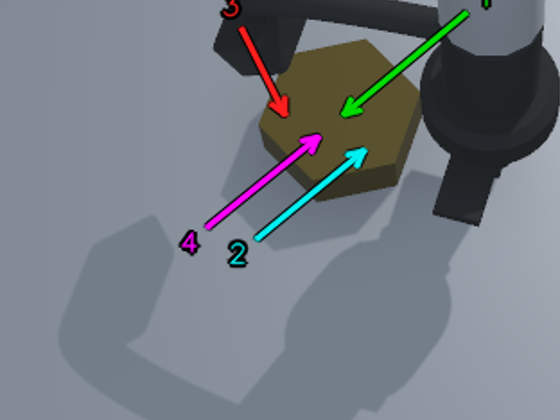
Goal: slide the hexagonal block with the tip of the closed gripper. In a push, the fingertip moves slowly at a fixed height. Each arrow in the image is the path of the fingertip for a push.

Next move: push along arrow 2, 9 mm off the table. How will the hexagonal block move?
It slides, and turns counterclockwise by about 35° (seen from above).
